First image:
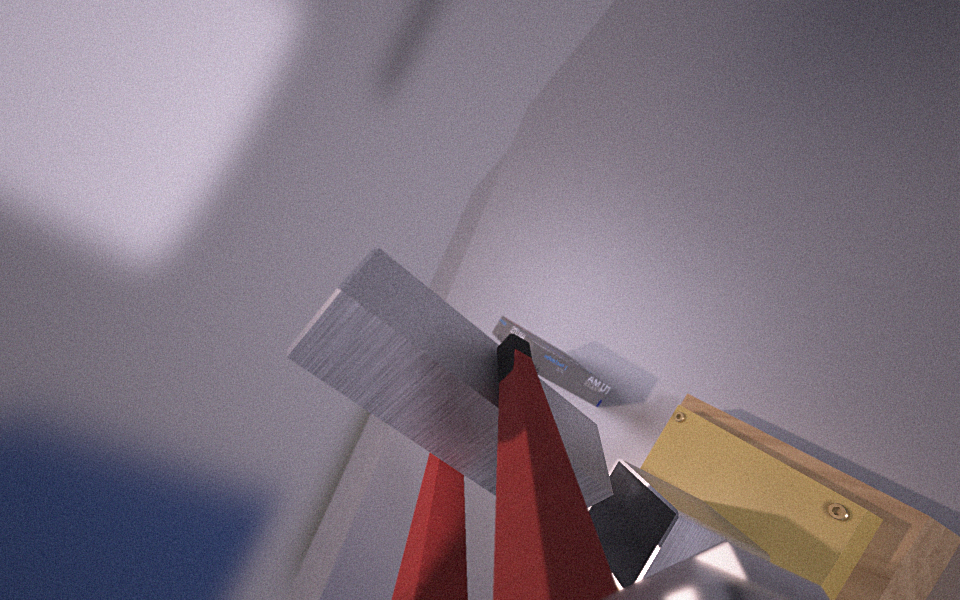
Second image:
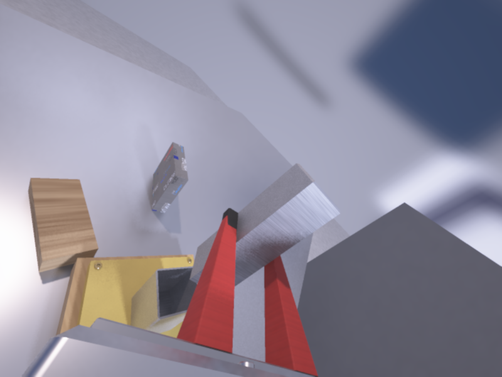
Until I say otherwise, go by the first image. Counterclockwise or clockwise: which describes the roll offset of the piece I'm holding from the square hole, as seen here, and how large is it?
Clockwise, 27.4°.
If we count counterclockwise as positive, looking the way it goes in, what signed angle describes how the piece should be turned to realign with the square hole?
27.4°
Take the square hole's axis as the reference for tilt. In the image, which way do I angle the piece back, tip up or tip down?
Tip up
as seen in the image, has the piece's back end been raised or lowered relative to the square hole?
it's been raised.
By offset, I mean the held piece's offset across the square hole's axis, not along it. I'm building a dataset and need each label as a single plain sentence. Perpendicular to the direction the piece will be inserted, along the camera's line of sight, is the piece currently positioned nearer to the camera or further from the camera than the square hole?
It is positioned nearer to the camera.
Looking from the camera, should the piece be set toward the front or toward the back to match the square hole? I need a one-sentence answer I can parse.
It should be set toward the back.
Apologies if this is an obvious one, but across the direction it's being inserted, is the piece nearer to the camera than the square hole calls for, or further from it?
nearer
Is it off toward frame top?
Yes
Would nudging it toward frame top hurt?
Yes
